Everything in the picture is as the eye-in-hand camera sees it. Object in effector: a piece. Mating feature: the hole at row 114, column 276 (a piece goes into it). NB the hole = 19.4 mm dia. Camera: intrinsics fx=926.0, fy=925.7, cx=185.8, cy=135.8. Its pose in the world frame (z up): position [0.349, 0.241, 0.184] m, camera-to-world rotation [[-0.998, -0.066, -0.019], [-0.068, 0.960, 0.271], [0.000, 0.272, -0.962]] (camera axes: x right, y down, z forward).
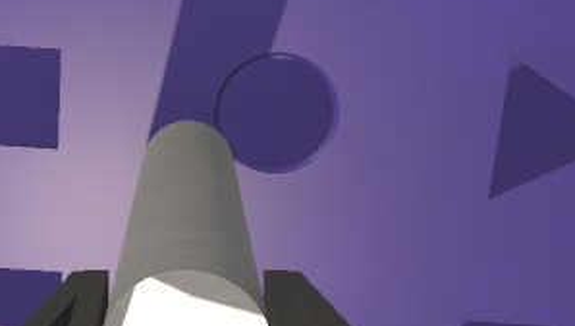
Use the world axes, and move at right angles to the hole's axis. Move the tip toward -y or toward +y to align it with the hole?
-y
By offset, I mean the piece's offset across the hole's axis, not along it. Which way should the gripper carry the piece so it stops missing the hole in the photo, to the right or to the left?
It should carry it to the right.
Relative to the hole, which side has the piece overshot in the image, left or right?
Left
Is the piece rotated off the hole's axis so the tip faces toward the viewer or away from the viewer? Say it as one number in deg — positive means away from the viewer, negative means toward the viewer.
4.8
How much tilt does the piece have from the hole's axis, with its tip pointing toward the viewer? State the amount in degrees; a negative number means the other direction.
-4.8
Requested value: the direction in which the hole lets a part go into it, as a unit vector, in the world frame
[0.00, 0.00, -1.00]
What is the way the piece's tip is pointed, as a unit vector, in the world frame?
[-0.01, 0.08, -1.00]
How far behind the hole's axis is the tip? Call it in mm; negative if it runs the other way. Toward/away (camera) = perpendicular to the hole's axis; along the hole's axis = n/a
5.6
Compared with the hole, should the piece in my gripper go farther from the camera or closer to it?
It should go closer to the camera.
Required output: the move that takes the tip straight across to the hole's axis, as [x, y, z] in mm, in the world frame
[-14.2, -9.3, 0.0]
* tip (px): (188, 165)
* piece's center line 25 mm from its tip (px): (187, 204)
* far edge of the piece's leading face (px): (196, 208)
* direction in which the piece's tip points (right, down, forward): [0.00, -0.19, 0.98]
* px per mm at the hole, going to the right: 6.0
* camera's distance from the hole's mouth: 15.5 cm
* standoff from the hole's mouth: 1.8 mm
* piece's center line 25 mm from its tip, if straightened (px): (188, 218)
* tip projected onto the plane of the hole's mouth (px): (188, 161)
